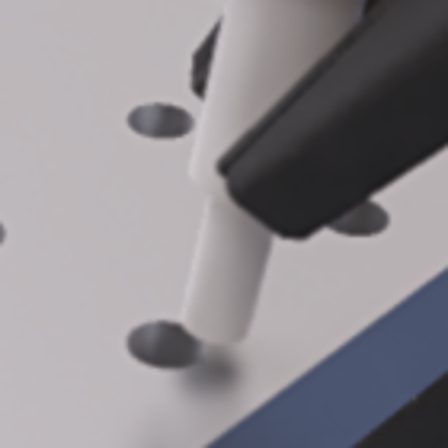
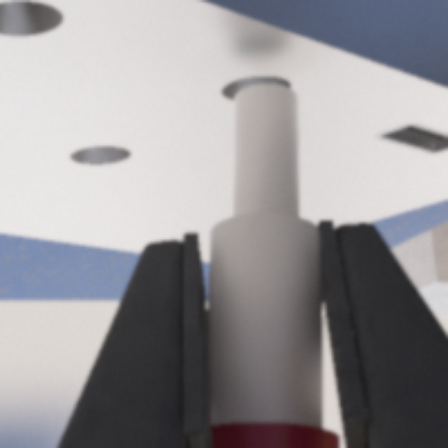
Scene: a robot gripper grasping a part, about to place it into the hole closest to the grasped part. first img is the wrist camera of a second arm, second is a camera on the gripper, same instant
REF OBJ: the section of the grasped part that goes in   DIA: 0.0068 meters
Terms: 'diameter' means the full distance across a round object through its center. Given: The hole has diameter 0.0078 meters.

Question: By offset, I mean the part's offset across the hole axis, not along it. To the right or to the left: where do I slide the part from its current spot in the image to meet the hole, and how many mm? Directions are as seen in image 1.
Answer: To the left, 4.5 mm
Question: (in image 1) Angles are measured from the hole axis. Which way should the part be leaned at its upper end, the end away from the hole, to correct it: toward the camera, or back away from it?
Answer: Toward the camera
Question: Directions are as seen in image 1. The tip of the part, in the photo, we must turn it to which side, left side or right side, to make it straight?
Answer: right
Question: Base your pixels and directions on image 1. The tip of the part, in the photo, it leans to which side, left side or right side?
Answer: left
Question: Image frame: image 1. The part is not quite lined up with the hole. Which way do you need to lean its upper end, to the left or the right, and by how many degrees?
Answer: To the left, 5°
